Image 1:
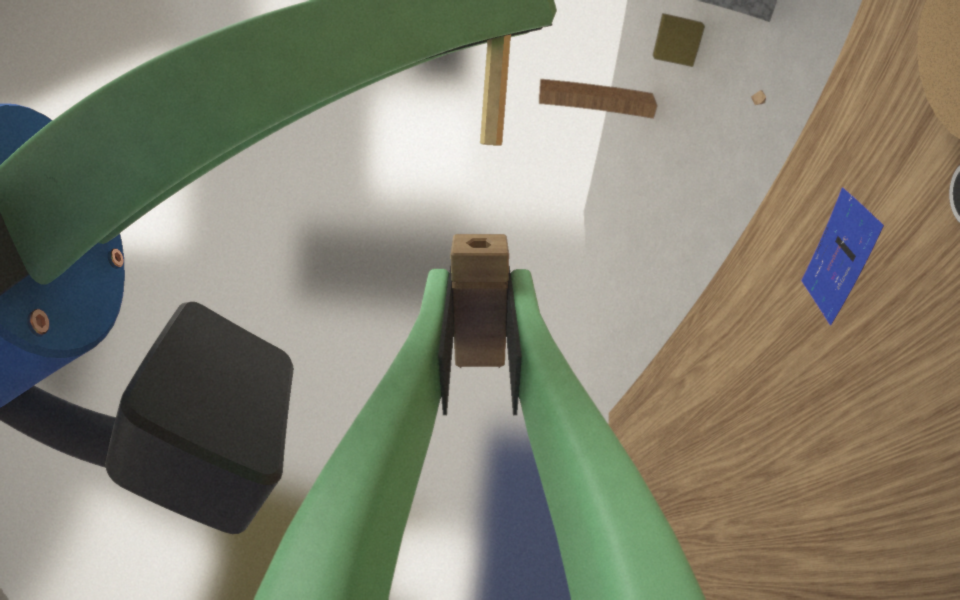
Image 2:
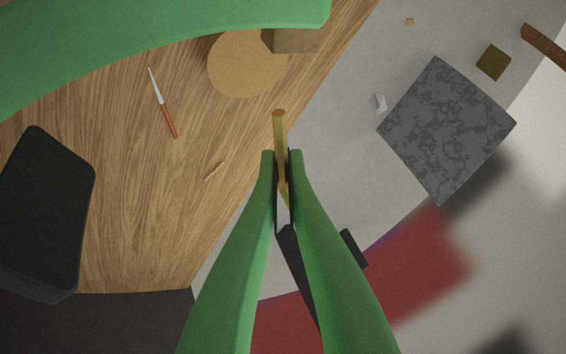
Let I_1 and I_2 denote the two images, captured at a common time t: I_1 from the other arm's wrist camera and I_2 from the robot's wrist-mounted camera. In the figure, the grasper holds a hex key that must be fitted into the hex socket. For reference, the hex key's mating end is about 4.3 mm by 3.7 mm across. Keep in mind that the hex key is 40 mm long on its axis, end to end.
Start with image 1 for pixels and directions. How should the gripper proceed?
Tilt the hex key's rear end 4° left and 8° to the near side, pivoting on its tip. Roll it 7° counterclockwise, as seen from its rear end. Shift the hex key 2.0 mm left. Then push it straight in.

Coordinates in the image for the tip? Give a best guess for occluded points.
(490, 145)

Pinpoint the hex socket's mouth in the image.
(479, 242)

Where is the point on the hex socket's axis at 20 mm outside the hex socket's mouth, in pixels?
(479, 144)

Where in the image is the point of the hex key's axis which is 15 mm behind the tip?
(497, 66)

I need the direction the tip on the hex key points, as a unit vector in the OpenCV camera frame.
[-0.07, 0.92, 0.39]

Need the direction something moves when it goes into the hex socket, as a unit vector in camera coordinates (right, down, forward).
[0.00, 0.86, 0.51]

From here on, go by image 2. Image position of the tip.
(278, 112)

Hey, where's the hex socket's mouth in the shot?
(288, 45)

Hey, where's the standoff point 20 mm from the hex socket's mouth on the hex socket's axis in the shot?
(281, 116)

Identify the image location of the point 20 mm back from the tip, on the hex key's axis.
(281, 158)

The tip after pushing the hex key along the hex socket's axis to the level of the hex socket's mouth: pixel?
(284, 43)

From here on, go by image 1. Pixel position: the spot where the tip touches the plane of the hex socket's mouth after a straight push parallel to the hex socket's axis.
(490, 243)

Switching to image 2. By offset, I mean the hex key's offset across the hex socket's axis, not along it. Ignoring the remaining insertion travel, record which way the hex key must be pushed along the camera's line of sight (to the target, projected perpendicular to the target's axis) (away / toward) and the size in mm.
Toward, 1.9 mm

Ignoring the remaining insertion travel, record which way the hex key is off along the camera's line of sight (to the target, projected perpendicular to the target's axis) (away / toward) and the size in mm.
Away, 1.9 mm
